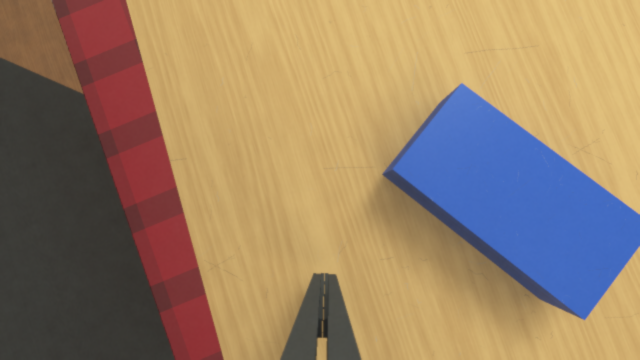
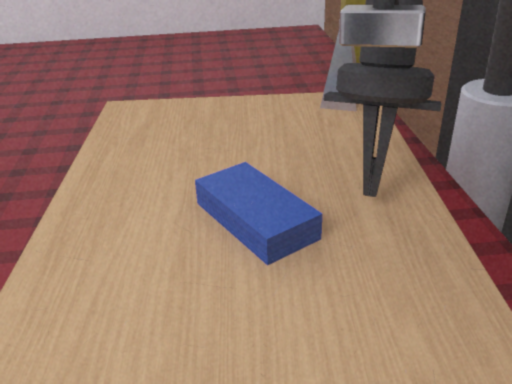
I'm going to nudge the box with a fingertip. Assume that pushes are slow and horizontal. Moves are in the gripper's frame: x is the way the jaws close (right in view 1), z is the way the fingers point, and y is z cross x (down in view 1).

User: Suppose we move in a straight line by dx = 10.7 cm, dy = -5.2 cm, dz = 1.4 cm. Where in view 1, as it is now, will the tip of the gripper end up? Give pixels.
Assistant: (528, 188)

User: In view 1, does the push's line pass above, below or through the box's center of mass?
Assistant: Through it

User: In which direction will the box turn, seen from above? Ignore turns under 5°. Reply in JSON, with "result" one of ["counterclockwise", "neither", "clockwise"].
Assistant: {"result": "neither"}
